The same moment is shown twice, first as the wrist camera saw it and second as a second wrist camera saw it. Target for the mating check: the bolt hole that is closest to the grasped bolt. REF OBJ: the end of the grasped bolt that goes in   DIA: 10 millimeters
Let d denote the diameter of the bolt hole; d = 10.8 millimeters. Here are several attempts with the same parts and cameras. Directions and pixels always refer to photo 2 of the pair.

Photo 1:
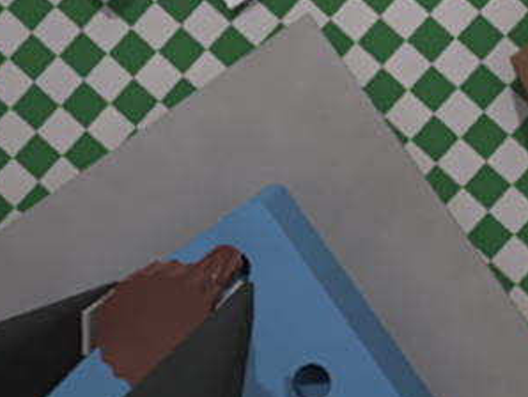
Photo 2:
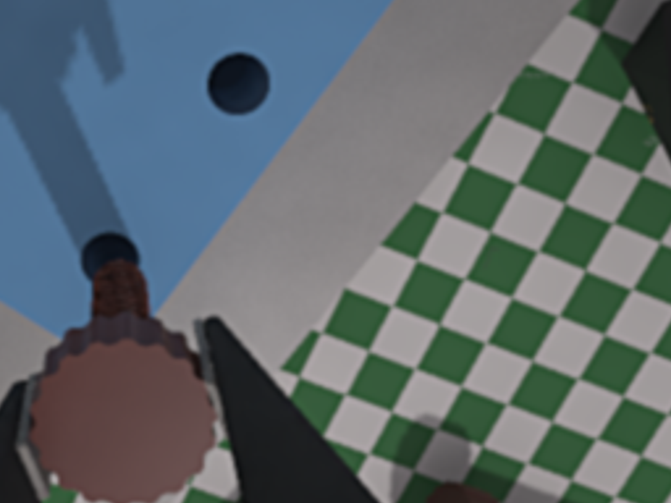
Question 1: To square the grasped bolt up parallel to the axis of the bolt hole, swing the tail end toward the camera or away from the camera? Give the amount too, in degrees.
0°
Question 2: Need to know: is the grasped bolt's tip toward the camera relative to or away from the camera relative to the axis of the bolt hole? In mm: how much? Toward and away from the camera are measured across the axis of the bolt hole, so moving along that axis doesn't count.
away, 3 mm
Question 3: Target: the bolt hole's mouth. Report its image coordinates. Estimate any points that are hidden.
(110, 260)
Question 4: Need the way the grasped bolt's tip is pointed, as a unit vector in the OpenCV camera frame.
[0.01, -0.28, 0.96]

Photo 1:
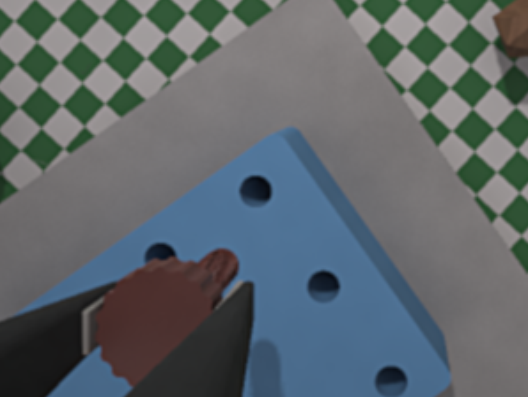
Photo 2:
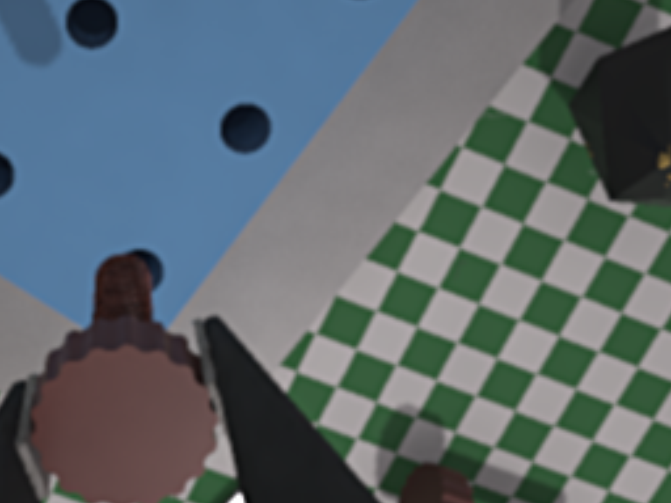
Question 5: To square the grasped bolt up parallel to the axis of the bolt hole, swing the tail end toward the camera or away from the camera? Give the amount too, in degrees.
toward, 3°
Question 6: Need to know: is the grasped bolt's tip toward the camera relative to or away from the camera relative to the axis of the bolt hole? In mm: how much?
toward, 13 mm
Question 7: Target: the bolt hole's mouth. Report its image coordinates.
(139, 272)
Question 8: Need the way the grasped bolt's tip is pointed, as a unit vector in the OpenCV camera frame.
[0.01, -0.32, 0.95]
